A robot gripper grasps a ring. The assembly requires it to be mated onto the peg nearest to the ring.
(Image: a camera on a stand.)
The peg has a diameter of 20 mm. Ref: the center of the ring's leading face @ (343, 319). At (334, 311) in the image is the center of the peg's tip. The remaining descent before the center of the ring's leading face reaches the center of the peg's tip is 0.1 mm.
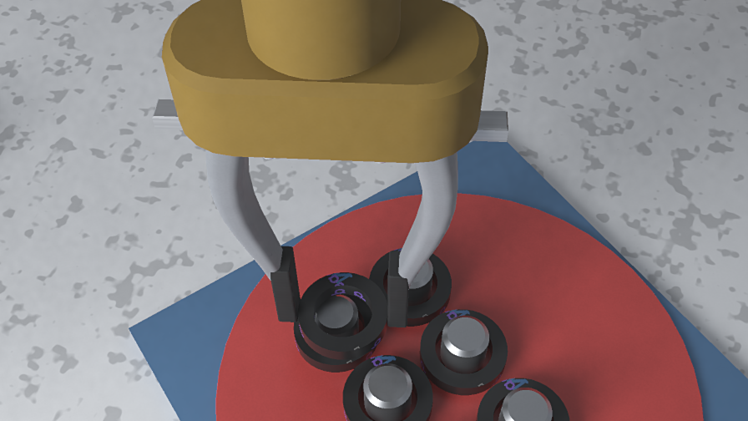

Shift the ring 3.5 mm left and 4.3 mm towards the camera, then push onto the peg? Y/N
No. That move goes the wrong way. Move the ring 3.5 mm left and 4.3 mm away from the camera. Then slide it straight on.
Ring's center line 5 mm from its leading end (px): (343, 313)
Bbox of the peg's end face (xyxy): [316, 295, 353, 328]
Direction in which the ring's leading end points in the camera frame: [0.01, 0.58, 0.81]
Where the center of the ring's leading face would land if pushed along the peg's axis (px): (343, 319)
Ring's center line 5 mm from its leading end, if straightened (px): (343, 313)
